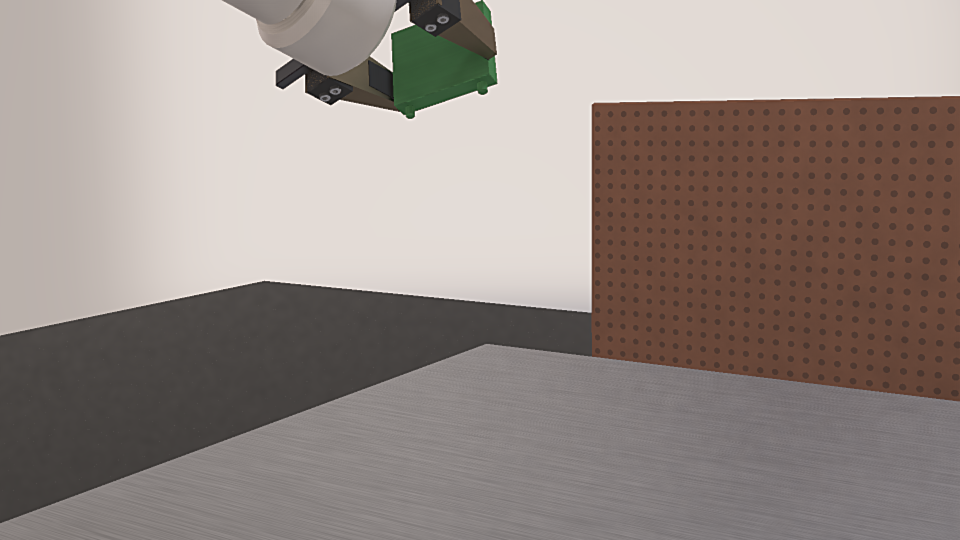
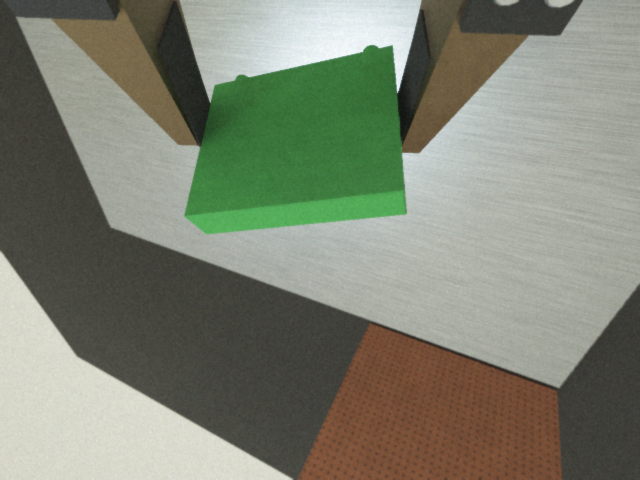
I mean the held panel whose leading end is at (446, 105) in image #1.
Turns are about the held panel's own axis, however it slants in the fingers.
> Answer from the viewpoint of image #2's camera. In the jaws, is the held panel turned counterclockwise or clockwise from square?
Counterclockwise
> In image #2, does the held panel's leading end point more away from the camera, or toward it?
Away
